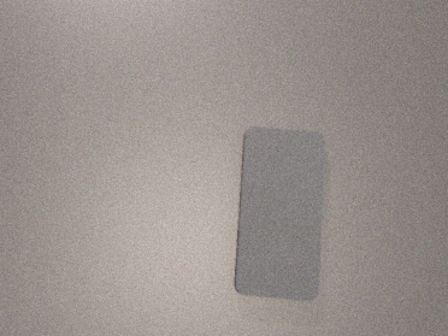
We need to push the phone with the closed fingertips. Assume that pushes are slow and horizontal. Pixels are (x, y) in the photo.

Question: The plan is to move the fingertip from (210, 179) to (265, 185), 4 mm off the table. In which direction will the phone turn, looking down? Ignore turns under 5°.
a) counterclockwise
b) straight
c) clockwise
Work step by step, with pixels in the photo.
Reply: In the photo, it goes mostly right.
The center of mass is at (280, 212).
The push's line passes above the center of mass.
Pushing right, above the center of mass, turns it clockwise.
Answer: c
